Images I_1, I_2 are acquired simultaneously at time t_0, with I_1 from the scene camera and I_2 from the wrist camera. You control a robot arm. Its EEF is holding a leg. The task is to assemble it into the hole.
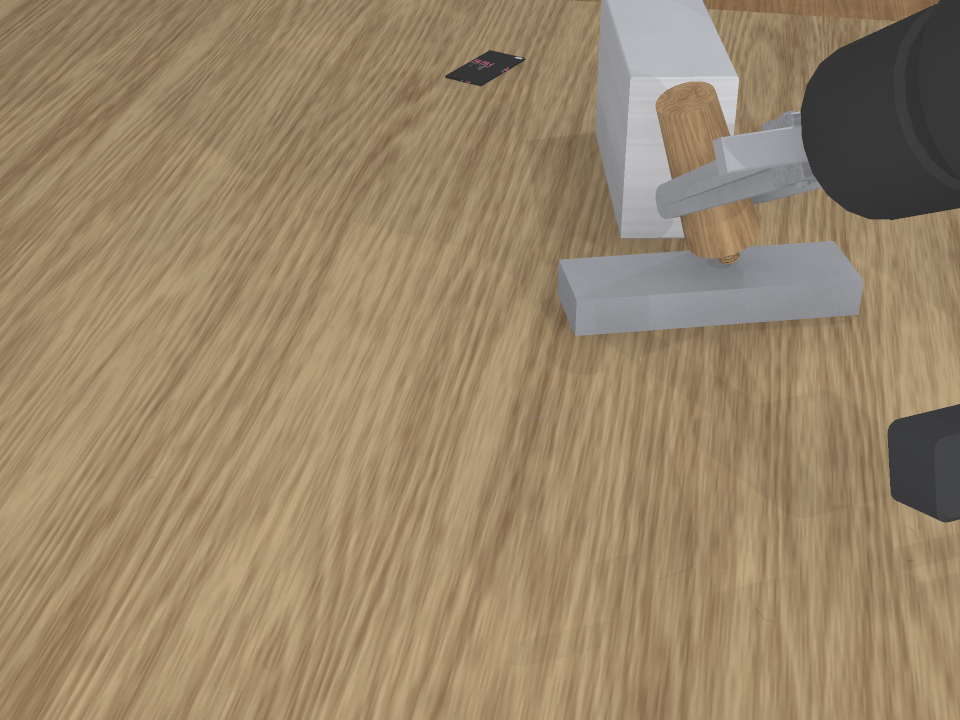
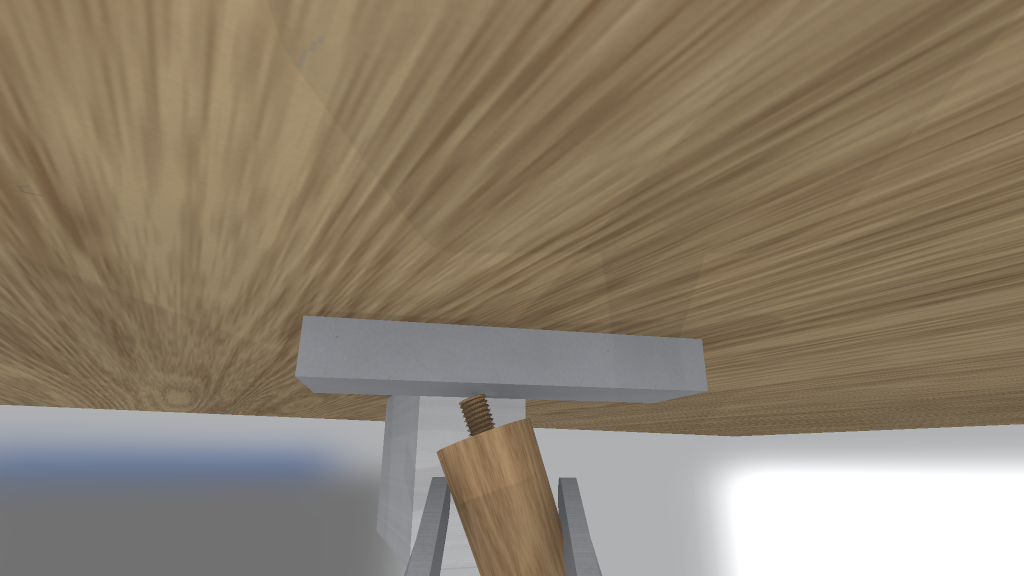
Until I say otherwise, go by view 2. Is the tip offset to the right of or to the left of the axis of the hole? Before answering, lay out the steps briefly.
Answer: Tip at [472, 398], hole at [486, 393]
Gap along the axis ≈ 1.4 mm
Pushed straight in, it lands at [472, 393]
Its miss has a component of 14.1 px left
Scale that way ≈ 3.66 px/mm
Offset = 14.1 / 3.66 = 3.9 mm
Answer: Left

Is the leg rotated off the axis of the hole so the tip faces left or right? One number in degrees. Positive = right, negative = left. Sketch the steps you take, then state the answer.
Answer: Tip at [472, 398]
30 mm back along its center line: [508, 510]
If it were straight, that would be at [468, 517]
The difference has a component of 39.9 px right
At about 3.92 px/mm, that's 39.9 / 3.92 = 10.2 mm
Its tail end leans asin(10.2 / 30) = 20° that way, so its tip points left
Answer: -20
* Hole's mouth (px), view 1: [719, 262]
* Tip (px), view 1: [729, 257]
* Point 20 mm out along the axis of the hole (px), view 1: [724, 211]
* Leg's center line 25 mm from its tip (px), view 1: [713, 200]
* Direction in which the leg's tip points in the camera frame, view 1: [0.31, 0.74, 0.60]
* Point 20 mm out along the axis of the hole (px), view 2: [484, 470]
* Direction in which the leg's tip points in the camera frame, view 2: [-0.34, -0.90, 0.29]
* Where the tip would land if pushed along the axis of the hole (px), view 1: [729, 261]

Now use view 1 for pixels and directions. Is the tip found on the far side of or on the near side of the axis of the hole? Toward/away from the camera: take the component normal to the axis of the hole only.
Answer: Far side
